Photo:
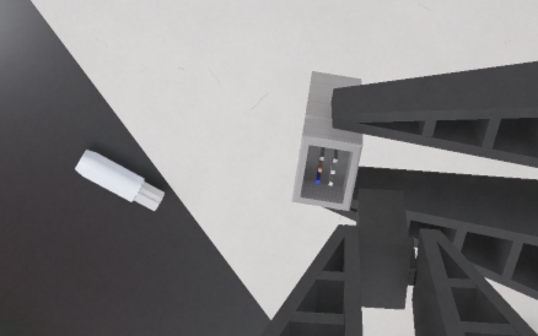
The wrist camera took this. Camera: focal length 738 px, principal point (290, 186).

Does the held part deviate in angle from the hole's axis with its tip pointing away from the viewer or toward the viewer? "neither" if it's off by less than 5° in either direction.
neither

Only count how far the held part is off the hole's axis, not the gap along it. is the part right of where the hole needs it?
yes

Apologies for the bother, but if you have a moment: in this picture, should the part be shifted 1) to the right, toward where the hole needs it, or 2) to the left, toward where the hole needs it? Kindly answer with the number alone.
2

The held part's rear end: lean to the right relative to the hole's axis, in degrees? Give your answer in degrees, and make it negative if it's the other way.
0

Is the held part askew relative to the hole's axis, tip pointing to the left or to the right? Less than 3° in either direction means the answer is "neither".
neither

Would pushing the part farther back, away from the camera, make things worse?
Yes

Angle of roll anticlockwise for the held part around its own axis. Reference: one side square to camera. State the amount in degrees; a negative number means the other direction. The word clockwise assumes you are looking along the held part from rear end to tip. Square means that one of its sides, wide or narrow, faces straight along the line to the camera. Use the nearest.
-7

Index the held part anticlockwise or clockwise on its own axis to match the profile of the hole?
Clockwise

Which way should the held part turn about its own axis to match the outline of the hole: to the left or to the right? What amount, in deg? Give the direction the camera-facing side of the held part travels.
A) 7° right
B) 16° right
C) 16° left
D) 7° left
A
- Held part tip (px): (378, 215)
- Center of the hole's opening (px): (326, 175)
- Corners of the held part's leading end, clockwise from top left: (358, 187), (403, 189), (397, 242), (355, 239)
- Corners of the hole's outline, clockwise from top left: (308, 144), (353, 151), (342, 204), (300, 197)
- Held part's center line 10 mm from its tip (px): (380, 247)
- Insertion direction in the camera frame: [0.08, -0.48, 0.87]
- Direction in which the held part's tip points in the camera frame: [0.08, -0.48, 0.87]
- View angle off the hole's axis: 28°
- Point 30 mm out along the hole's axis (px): (319, 267)
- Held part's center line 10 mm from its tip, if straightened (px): (380, 247)
